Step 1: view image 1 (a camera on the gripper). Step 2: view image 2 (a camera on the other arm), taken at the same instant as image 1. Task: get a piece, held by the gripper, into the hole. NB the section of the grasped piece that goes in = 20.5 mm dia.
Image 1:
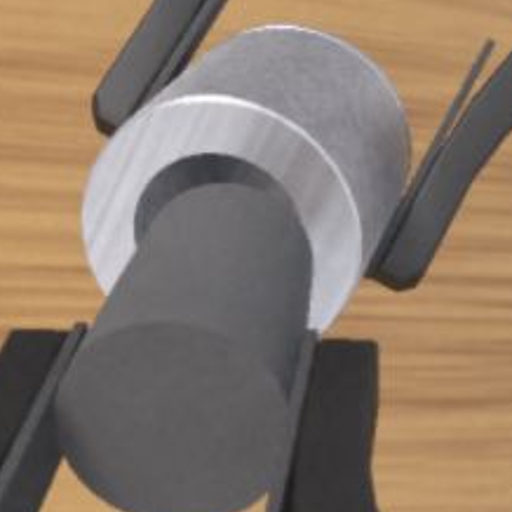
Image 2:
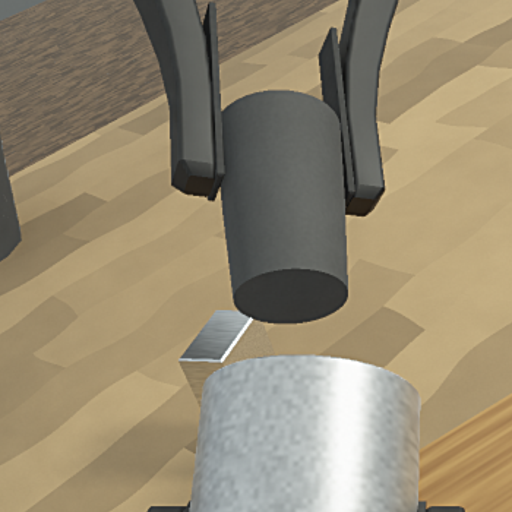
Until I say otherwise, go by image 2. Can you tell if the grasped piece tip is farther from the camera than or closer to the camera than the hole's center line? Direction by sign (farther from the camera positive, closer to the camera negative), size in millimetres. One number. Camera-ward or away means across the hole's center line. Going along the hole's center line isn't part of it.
-4.8
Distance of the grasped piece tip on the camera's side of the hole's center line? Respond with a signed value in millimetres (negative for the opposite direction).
+4.8
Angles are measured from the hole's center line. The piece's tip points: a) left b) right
b
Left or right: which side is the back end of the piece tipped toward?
Left
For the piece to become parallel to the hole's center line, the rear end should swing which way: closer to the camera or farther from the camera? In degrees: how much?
2.9 degrees closer
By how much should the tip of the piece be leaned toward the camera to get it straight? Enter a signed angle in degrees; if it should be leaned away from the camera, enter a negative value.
-2.9°
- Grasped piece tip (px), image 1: (229, 260)
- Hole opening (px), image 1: (218, 236)
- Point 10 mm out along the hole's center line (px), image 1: (193, 268)
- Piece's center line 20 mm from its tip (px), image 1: (198, 352)
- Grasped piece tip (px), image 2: (291, 297)
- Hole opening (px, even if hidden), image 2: (313, 395)
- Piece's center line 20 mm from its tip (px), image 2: (283, 194)
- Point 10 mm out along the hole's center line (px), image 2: (316, 339)
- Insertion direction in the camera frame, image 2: [-0.01, 0.93, -0.37]
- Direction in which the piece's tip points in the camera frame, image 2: [0.13, 0.91, -0.40]
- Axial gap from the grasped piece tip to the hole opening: 14.9 mm
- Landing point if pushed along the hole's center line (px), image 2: (285, 383)
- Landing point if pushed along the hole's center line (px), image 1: (263, 213)
